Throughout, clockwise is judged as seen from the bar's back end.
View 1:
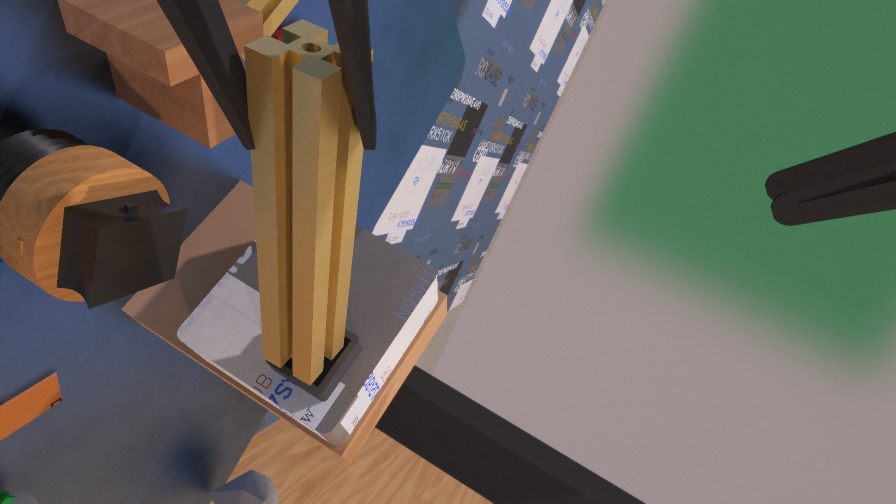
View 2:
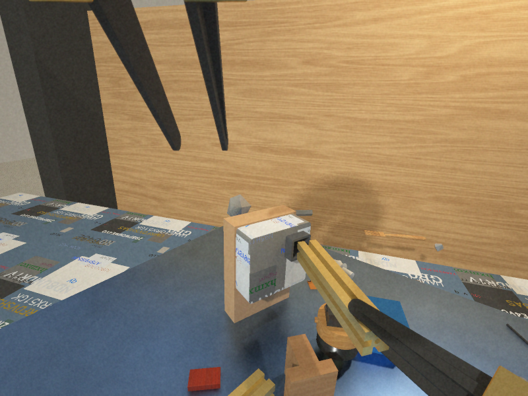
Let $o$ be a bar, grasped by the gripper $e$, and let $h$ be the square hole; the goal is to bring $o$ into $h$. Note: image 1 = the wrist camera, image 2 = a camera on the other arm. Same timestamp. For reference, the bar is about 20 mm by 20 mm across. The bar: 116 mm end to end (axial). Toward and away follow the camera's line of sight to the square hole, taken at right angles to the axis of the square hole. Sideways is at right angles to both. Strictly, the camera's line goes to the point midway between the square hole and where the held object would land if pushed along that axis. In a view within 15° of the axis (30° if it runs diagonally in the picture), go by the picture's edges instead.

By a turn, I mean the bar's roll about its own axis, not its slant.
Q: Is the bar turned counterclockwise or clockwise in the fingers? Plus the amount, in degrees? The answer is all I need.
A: clockwise, 27.0°
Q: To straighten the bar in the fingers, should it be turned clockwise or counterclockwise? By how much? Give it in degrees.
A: counterclockwise, 27.0°
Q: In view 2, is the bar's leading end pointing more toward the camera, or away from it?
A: away
